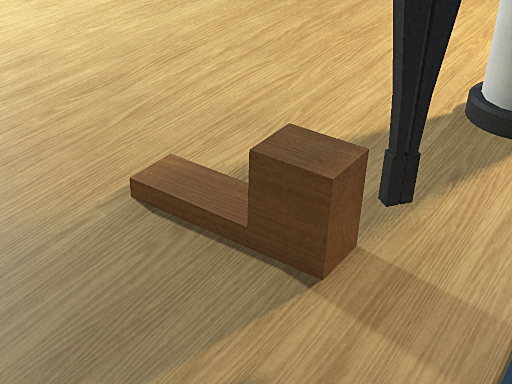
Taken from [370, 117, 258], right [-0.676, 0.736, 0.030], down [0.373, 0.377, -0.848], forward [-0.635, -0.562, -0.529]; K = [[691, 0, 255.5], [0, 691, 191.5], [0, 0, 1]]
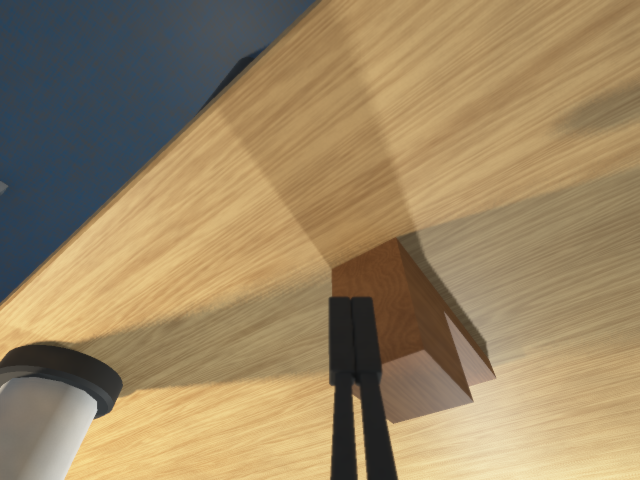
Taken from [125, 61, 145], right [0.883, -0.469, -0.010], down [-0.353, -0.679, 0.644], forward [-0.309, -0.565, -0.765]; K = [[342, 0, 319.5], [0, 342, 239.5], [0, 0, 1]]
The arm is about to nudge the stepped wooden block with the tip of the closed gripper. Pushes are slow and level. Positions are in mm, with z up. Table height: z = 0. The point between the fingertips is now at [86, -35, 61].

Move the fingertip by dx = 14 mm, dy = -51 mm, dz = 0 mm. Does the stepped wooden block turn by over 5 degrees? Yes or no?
Yes

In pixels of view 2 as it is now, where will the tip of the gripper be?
[425, 360]

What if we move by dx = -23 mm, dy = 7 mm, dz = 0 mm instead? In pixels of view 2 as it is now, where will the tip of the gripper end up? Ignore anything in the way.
[289, 310]

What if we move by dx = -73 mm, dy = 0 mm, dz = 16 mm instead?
[190, 387]
